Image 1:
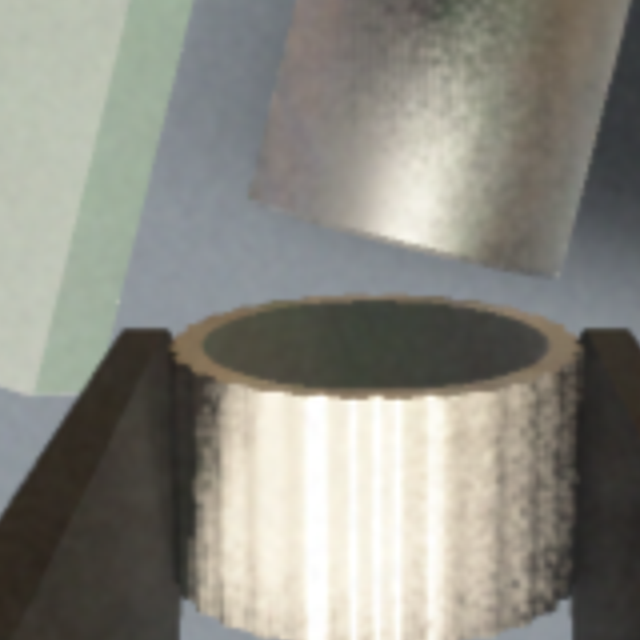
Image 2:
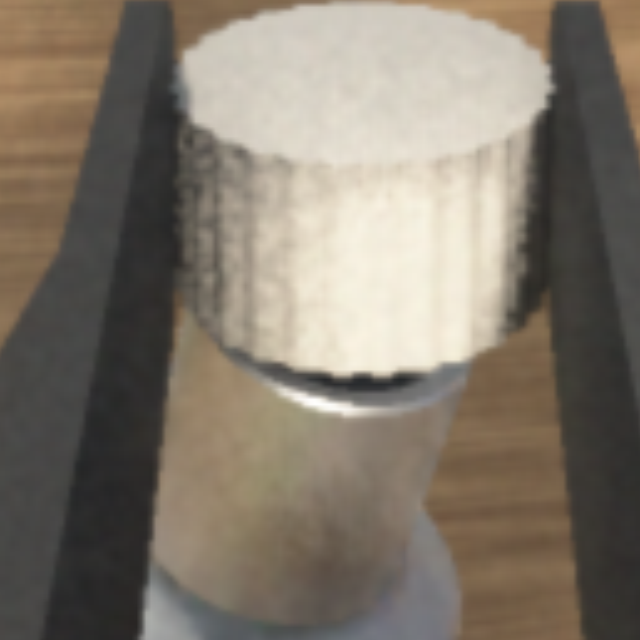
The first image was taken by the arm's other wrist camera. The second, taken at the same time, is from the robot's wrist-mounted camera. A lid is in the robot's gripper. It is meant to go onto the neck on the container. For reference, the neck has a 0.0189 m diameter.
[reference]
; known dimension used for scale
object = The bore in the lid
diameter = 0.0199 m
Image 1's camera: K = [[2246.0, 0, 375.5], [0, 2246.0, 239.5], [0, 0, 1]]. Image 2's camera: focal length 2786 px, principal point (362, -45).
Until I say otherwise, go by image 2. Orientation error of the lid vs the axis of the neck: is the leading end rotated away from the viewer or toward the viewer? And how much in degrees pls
toward, 7 deg
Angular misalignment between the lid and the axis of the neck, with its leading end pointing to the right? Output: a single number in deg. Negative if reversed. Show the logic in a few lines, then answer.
Leading end at (362, 277)
10 mm back along its center line: (362, 134)
If it were straight, that would be at (401, 153)
The difference has a component of 43.7 px to the left
At about 16.31 px/mm, that's 43.7 / 16.31 = 2.7 mm
Its back end leans asin(2.7 / 10) = 16° that way, so its leading end points to the right
Answer: 16
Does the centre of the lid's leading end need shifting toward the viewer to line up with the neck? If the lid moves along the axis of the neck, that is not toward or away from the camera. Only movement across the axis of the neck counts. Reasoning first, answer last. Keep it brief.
Image 2: leading end at (362, 277), neck at (338, 309)
Image 1: leading end at (375, 342), neck at (402, 241)
Let g be the gap along the axis, d the offset away from image 2's camera, and s the offset to the right in image 2
s ≈ 0.8 mm
In image 2 it looks 2.4 mm out along the axis: 0.78 g + 0.63 d = 2.4
In image 1 it looks 6.0 mm out along the axis: 1.0 g - 0.04 d + 0.01 s = 6.0
Solving: g = 5.9 mm, d = -3.4 mm
Answer: no
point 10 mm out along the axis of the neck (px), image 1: (361, 406)
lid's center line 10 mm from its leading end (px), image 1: (375, 509)
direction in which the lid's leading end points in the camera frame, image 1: [0.00, -0.98, -0.21]
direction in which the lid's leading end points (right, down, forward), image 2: [0.00, 0.92, 0.39]
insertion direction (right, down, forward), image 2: [-0.24, 0.82, 0.52]
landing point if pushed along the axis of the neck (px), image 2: (340, 346)
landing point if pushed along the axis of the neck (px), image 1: (400, 243)
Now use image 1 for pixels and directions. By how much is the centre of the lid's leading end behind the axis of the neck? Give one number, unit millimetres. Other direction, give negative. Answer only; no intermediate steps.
-3.6
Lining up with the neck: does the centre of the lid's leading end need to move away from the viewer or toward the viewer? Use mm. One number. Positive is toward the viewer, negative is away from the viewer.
-3.6
